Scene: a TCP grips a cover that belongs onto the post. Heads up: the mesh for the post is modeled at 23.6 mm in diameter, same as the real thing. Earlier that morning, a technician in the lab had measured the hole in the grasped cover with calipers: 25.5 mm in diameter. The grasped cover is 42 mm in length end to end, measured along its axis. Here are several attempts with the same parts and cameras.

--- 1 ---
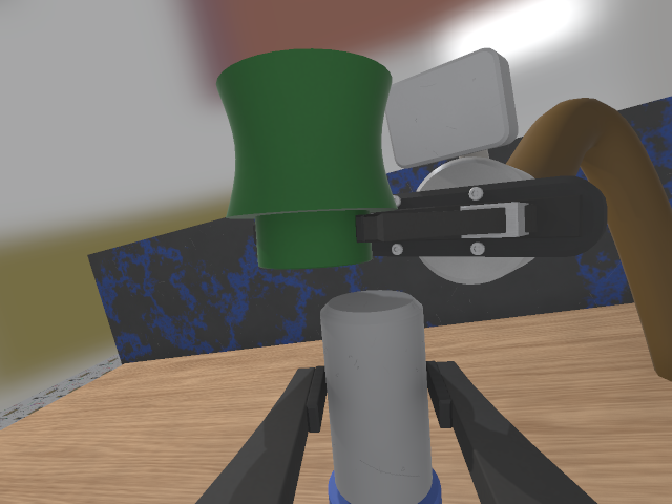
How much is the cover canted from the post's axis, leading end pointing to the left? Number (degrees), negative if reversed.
2

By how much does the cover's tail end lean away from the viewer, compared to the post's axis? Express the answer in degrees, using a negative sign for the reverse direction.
3

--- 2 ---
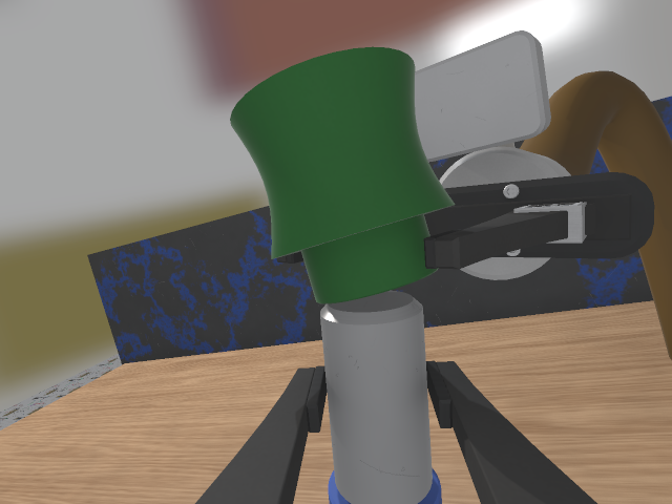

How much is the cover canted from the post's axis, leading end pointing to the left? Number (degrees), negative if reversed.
-12

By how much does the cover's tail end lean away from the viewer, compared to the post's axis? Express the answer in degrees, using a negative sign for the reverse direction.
5
